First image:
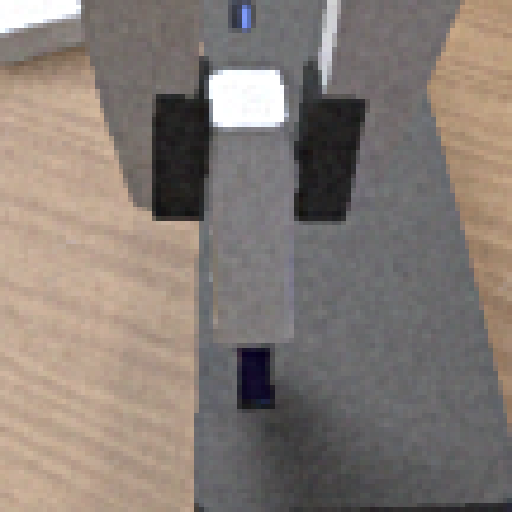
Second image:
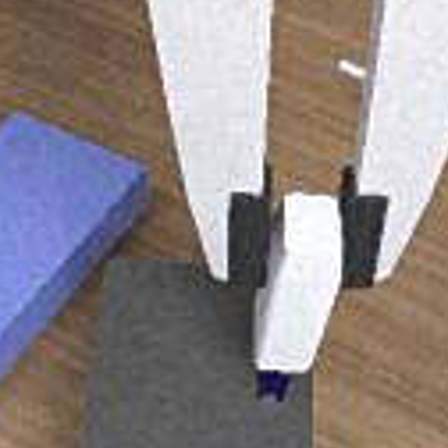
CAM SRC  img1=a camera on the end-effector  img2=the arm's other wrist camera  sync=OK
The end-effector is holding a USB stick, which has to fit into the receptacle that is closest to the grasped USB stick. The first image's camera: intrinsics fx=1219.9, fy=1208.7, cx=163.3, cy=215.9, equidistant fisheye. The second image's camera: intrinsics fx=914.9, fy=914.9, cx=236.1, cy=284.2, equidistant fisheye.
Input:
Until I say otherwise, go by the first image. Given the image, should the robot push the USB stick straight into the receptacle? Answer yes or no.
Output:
No. Turn the USB stick 2 degrees clockwise, as seen from its tail end. Then push it straight in.
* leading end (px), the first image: (253, 372)
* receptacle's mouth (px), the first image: (254, 376)
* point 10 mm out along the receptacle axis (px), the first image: (254, 327)
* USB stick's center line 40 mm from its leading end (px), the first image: (248, 141)
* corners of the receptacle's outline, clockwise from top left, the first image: (235, 345), (271, 344), (274, 409), (237, 410)
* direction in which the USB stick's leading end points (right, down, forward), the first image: [0.06, 0.79, 0.62]
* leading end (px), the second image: (272, 368)
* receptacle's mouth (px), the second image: (270, 372)
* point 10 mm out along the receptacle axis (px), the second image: (277, 346)
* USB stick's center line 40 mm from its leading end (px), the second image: (306, 248)
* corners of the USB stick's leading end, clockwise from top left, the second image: (260, 341), (283, 342), (285, 396), (261, 395)
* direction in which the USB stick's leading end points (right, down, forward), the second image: [-0.10, 0.55, 0.83]
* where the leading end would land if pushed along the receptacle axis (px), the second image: (272, 371)
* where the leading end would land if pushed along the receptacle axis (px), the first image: (253, 377)
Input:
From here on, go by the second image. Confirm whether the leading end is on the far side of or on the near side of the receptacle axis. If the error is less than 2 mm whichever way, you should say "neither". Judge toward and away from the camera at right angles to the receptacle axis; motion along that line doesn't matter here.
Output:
neither
